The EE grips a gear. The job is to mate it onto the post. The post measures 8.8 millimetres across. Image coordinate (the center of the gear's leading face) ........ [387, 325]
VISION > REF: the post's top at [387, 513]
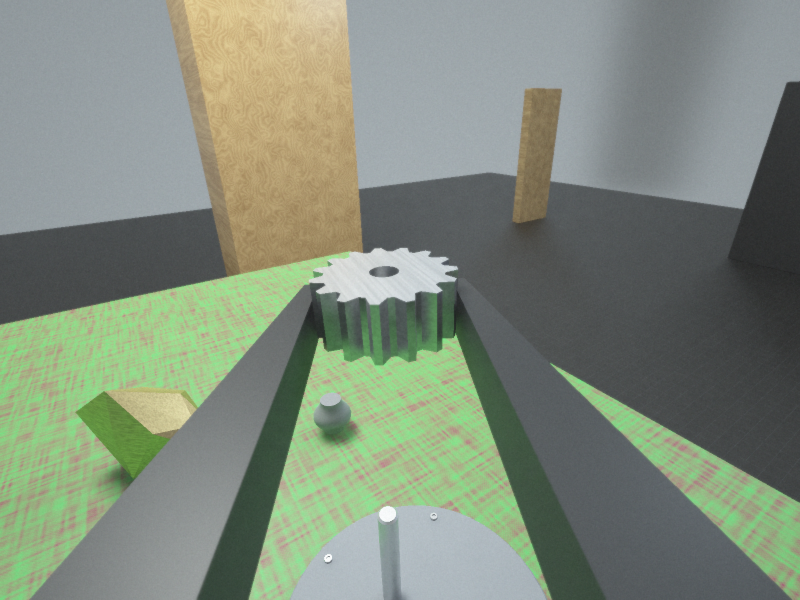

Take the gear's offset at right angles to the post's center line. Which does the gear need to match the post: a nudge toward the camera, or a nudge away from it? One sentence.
It needs a nudge away from the camera.

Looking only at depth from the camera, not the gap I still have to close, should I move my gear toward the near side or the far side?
Toward the far side.

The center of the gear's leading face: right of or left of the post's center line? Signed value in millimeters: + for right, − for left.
3.3

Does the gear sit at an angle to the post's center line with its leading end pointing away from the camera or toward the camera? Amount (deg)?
1° away
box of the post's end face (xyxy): [379, 506, 395, 521]
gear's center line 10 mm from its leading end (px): [385, 296]
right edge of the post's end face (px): [395, 513]
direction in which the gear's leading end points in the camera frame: [0.04, 0.90, 0.44]
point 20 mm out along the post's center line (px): [385, 479]
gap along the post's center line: 90.2 mm
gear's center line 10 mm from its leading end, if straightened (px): [386, 296]
